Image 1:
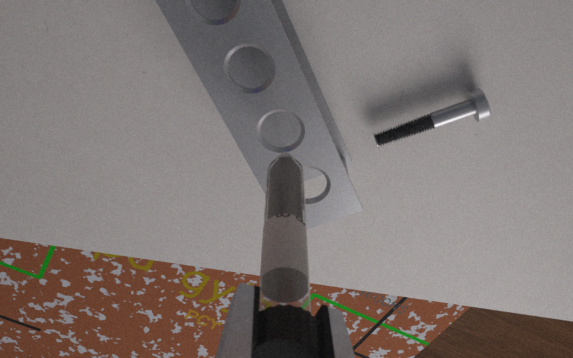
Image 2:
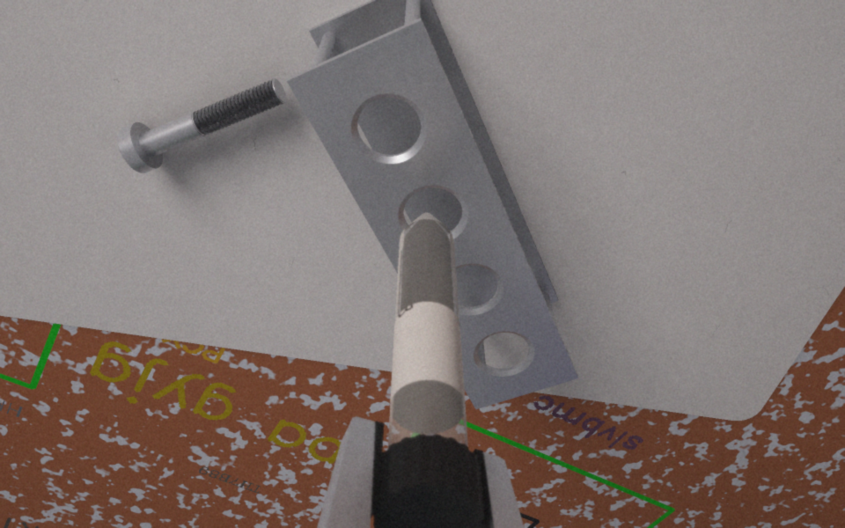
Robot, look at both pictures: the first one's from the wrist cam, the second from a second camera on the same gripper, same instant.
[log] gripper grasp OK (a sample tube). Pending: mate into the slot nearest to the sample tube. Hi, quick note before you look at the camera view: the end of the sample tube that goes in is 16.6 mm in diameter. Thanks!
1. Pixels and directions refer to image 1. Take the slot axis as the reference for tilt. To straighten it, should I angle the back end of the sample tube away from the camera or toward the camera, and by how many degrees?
Toward the camera, 2 degrees
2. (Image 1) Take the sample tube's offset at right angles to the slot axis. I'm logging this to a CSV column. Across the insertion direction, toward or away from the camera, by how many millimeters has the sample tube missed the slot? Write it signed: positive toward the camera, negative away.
-7
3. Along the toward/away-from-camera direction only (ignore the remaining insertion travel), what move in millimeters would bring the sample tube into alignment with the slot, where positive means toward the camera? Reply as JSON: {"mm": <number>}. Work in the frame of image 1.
{"mm": 7}
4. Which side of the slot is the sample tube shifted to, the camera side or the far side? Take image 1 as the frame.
The far side, 7 mm.
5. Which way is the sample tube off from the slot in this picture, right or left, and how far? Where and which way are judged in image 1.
Right, 2 mm
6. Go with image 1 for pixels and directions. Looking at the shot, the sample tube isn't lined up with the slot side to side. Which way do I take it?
Left
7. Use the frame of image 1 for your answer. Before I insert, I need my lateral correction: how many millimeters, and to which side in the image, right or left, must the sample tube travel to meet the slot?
2 mm, left
